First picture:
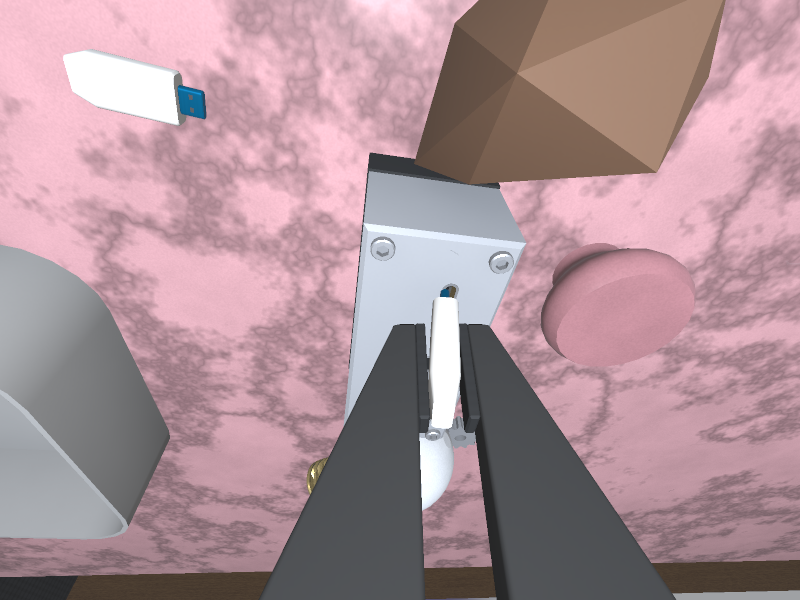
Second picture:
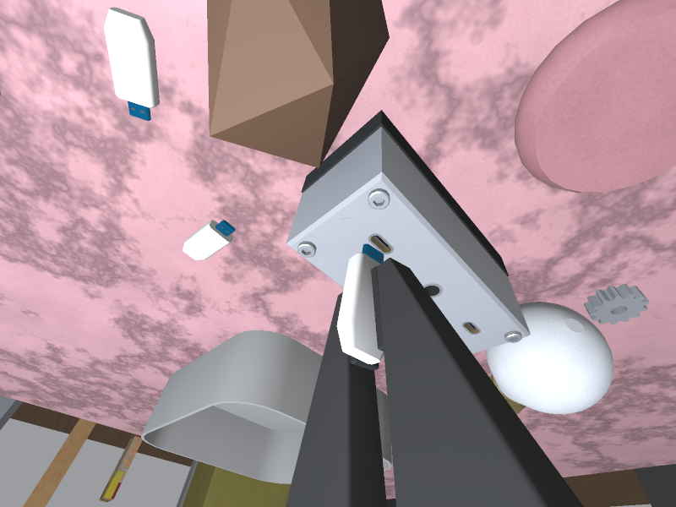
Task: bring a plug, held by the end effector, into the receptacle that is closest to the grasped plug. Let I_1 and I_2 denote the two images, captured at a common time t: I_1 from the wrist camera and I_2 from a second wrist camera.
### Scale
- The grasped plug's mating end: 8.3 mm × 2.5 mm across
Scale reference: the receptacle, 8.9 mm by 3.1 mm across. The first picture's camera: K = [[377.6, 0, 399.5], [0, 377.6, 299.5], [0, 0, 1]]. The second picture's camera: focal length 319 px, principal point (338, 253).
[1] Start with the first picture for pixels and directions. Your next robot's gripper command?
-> Tilt the plug's tail end 7° right, pivoting on its leading end. Twist it 9° clockwise, as seen from its tail end. Move the plug 1 mm right and 2 mm away from the camera. Then push it straight in.
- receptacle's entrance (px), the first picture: (448, 297)
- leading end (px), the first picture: (444, 299)
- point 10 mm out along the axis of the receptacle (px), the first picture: (452, 322)
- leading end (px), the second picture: (373, 250)
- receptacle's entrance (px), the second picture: (381, 244)
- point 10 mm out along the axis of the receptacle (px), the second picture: (381, 265)
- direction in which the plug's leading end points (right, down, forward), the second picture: [0.16, -0.74, 0.65]
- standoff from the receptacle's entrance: 3 mm
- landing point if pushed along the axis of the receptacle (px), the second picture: (373, 244)
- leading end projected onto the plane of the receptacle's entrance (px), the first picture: (443, 293)
